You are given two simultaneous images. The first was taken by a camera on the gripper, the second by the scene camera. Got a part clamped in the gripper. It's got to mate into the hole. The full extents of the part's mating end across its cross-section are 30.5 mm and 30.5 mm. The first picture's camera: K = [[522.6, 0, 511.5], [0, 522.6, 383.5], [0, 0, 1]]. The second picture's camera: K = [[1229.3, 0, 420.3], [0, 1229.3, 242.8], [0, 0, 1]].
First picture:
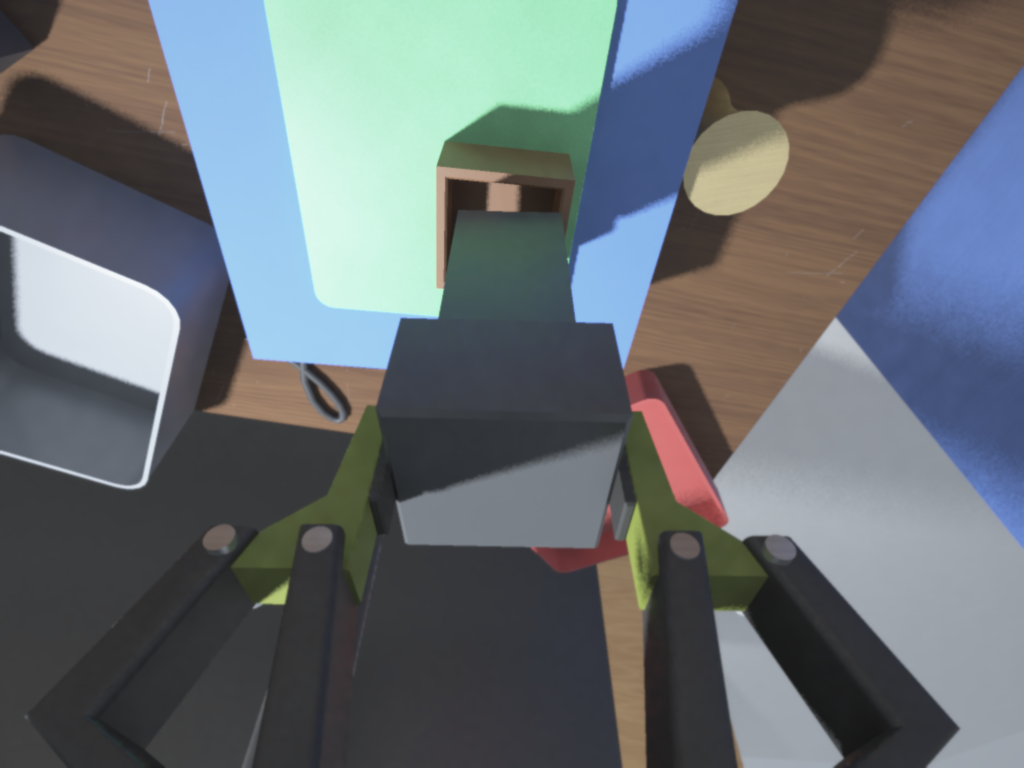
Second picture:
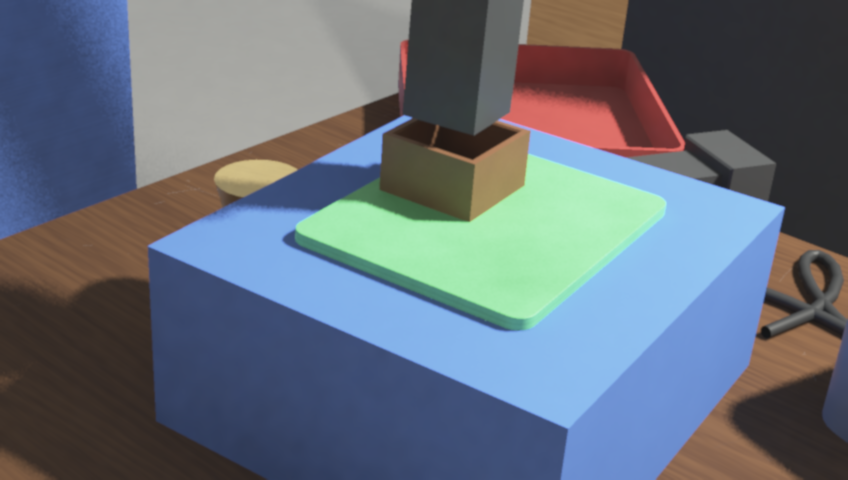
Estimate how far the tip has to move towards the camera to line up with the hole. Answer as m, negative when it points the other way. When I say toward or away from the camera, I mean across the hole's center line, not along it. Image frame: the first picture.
0.004
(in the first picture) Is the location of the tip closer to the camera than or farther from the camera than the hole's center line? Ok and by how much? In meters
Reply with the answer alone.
Farther, 0.004 m
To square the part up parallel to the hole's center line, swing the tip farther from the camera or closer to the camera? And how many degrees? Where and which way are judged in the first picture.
Farther, 2 degrees
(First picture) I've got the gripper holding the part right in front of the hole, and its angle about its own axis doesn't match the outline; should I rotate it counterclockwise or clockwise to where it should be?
Rotate it 4° clockwise.
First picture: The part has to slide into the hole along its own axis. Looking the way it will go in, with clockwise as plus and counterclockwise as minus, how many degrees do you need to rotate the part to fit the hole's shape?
+4°
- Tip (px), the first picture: (508, 257)
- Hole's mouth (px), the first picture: (500, 238)
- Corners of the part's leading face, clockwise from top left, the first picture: (458, 210), (561, 212), (553, 299), (462, 296)
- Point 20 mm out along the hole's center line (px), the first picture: (499, 269)
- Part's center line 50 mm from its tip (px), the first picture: (506, 361)
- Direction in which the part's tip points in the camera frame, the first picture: [0.01, -0.69, 0.73]
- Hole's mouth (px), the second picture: (457, 131)
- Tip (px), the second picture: (456, 113)
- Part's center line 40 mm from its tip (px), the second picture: (467, 11)
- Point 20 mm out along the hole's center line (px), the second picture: (461, 82)
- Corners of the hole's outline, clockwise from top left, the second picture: (394, 133), (444, 107), (519, 130), (472, 158)
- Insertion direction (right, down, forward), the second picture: [-0.06, 0.88, 0.48]
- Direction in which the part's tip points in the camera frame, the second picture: [-0.08, 0.89, 0.45]
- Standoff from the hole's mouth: 0.006 m
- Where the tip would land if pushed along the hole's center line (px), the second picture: (455, 127)
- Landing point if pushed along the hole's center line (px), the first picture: (509, 249)
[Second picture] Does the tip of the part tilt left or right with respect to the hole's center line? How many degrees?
Left, 1 degree
